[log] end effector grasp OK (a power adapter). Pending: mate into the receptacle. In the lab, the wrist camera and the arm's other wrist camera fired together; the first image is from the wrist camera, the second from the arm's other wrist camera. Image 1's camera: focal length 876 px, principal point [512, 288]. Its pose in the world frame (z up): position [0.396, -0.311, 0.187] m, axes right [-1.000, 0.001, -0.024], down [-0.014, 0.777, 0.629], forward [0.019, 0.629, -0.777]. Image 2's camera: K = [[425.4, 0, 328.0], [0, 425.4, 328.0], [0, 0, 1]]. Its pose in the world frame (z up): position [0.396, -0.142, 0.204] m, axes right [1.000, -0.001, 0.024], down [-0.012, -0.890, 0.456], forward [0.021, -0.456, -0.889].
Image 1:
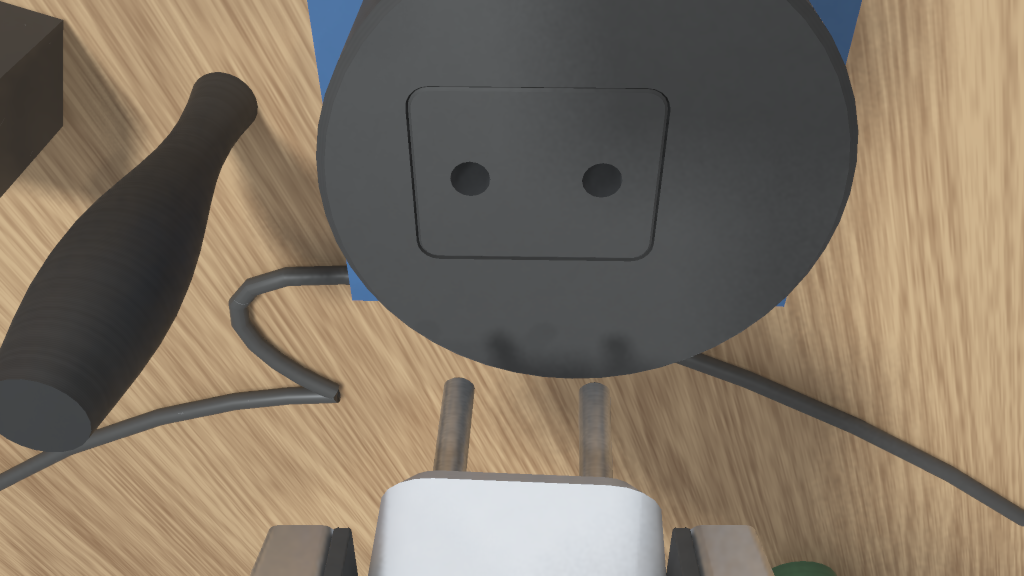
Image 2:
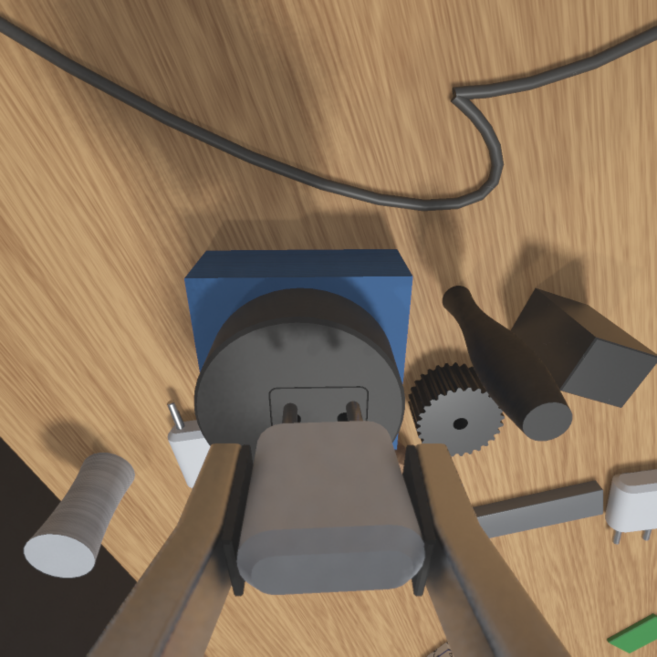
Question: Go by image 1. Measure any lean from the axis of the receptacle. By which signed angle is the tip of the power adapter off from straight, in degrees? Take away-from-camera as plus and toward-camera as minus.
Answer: -7°
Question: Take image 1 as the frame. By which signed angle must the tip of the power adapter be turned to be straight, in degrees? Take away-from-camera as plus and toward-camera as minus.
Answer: +7°
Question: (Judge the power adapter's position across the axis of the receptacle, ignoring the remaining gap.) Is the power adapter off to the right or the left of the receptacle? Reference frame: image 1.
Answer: It's off to the left.
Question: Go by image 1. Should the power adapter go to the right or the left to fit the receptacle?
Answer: It should go to the right.
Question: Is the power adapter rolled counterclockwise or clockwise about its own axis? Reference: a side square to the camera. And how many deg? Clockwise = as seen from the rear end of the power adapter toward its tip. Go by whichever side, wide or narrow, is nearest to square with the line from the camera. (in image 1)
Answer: 1° counterclockwise
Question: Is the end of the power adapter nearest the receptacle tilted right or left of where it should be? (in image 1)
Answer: right
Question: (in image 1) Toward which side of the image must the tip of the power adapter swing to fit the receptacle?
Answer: Left
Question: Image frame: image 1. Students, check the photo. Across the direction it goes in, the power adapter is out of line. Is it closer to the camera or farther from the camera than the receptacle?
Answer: Farther
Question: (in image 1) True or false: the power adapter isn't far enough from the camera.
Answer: False
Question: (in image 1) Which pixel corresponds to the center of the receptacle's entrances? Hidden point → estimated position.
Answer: [536, 179]
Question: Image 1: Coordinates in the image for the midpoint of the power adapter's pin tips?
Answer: [526, 387]
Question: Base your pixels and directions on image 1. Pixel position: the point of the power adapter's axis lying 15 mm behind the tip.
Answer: [522, 479]
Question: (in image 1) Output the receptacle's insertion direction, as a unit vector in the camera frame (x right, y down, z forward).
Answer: [0.02, -0.63, 0.78]
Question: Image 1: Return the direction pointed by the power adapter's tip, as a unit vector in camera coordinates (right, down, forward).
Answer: [0.05, -0.72, 0.70]
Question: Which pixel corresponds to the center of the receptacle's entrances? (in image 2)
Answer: [319, 418]
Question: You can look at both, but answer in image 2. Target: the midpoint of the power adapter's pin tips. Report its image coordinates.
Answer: [321, 407]
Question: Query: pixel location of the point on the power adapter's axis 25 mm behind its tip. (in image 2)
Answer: [325, 459]
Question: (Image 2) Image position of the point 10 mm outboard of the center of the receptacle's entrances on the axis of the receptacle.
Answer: [319, 437]
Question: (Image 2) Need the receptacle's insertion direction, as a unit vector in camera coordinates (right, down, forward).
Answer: [-0.02, -0.46, 0.89]
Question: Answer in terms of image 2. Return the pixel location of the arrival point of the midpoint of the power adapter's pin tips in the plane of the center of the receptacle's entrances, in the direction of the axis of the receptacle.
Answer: [321, 370]
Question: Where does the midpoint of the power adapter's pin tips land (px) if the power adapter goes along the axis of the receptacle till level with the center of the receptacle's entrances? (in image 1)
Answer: [528, 294]
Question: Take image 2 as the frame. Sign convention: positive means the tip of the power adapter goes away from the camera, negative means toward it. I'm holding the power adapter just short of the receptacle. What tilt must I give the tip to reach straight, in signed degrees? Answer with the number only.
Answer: -7
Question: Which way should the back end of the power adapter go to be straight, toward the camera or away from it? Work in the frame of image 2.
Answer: Away from the camera, by 7°.
